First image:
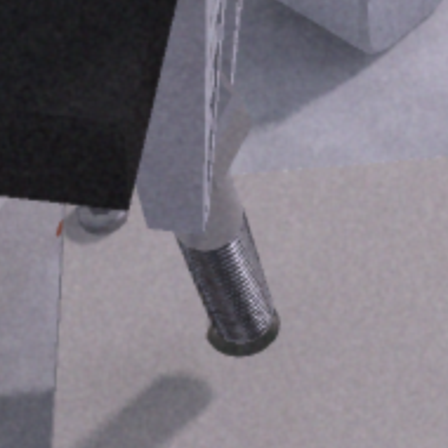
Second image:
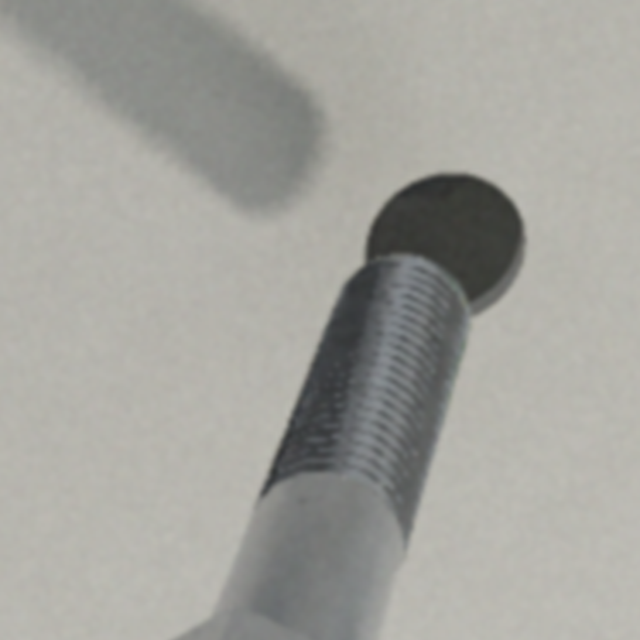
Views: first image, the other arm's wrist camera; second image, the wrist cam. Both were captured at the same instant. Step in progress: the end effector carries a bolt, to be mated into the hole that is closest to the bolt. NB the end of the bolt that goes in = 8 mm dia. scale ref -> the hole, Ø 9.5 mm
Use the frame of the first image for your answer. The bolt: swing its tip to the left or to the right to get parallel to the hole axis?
Left
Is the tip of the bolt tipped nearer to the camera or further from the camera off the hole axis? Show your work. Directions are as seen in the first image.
If it were straight, the bolt would be seen about 37° from end-on
It's seen about 24° from end-on
Its back end leans 37 - 24 = 13° nearer to the camera, so its tip points further from the camera
=> Further
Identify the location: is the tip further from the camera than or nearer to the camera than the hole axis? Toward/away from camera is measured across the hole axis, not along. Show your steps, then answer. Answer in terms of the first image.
The first image: tip at (242, 313), hole at (242, 325)
The second image: tip at (402, 317), hole at (445, 249)
Let g be the gap along the axis, d the offset away from the first image's camera, and s the offset to the right in the first image
s ≈ 0.2 mm
In the first image it looks 1.4 mm out along the axis: 0.59 g + 0.8 d = 1.4
In the second image it looks -3.3 mm across the axis (right is positive): 1.0 d - 0.09 s = -3.3
Solving: g = 6.8 mm, d = -3.3 mm
=> Nearer
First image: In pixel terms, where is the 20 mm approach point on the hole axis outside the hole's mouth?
(225, 224)
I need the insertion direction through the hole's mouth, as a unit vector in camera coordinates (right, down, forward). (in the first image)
[0.04, 0.66, 0.75]
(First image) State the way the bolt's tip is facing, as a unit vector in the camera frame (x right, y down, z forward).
[0.07, 0.45, 0.89]
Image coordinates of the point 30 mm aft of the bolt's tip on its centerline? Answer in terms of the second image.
(315, 571)
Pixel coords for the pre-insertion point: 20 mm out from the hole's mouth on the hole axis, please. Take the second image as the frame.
(491, 403)
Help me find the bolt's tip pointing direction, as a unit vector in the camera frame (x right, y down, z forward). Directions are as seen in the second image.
[0.25, -0.57, 0.78]
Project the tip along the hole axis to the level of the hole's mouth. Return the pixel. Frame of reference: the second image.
(390, 267)
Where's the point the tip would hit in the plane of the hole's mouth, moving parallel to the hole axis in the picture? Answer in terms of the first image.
(247, 346)
